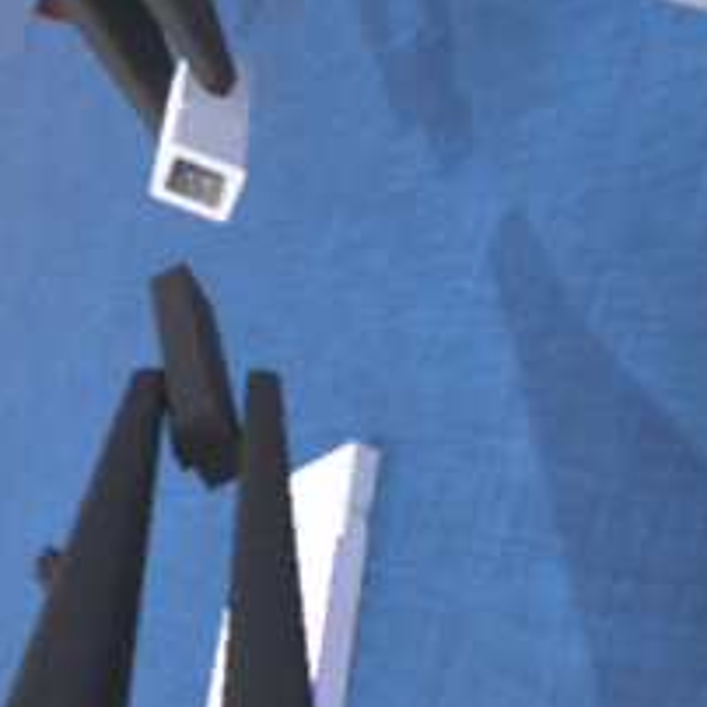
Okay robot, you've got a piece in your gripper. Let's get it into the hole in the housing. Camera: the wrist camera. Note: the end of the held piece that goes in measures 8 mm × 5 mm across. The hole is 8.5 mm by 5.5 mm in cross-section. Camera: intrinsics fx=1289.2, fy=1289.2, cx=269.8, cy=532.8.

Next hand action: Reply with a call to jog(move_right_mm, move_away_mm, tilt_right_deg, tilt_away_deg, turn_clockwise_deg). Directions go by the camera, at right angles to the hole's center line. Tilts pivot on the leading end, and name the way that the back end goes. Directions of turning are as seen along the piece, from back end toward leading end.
jog(0.0, 0.2, -11, -1, -43)
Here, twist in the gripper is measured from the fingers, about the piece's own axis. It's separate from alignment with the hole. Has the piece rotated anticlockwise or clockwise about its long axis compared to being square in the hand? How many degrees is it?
anticlockwise, 25 degrees
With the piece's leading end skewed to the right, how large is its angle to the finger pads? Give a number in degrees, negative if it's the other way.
-11
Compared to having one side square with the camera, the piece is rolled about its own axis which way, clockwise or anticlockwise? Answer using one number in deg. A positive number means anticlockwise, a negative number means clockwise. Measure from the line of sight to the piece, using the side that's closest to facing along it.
+18
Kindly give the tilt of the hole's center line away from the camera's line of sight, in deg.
26 degrees
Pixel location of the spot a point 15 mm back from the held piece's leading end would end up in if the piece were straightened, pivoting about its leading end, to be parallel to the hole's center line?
(171, 363)
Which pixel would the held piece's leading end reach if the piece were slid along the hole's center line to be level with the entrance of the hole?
(197, 182)
